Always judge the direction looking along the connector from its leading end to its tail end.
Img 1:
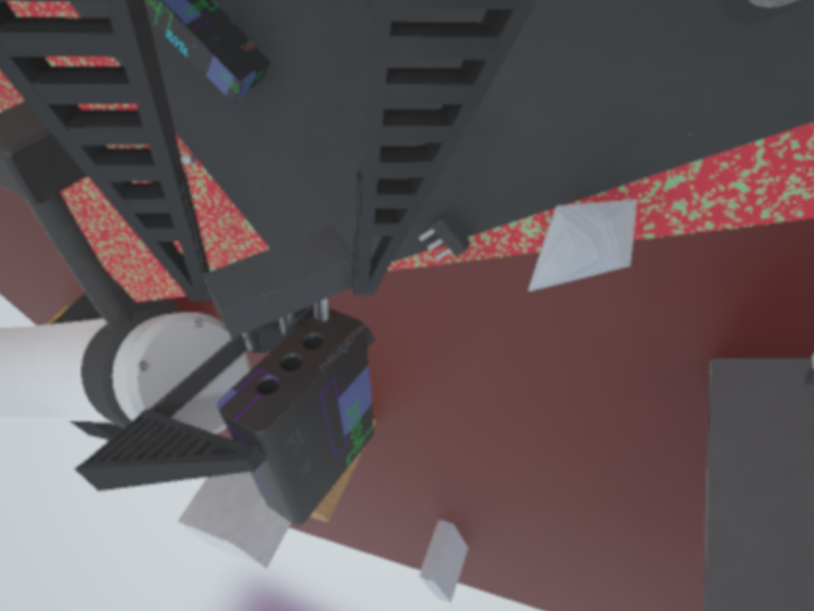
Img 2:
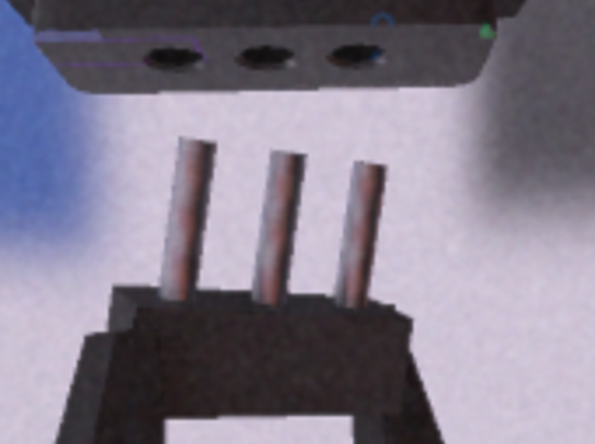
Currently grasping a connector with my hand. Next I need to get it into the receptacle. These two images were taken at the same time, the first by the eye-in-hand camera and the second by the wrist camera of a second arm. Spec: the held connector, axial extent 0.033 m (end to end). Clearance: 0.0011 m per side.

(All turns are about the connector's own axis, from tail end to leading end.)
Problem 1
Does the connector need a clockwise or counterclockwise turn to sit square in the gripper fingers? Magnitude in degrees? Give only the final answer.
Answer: 24 degrees counterclockwise

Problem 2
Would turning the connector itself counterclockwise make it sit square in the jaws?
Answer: Yes
